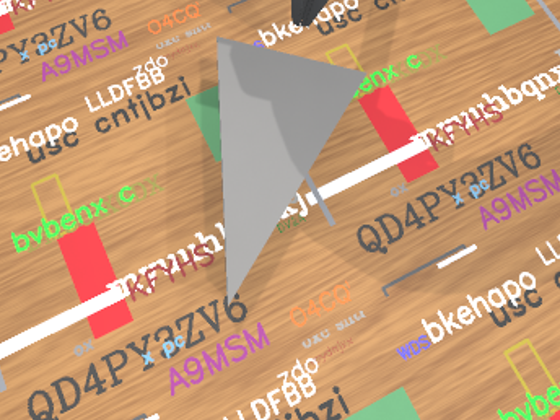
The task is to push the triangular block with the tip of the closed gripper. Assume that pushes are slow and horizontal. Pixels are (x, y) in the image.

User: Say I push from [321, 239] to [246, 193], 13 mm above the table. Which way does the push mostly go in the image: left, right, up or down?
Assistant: left

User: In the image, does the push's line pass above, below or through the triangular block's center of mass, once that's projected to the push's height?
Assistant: Below it

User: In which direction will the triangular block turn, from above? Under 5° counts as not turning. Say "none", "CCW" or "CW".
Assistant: CW
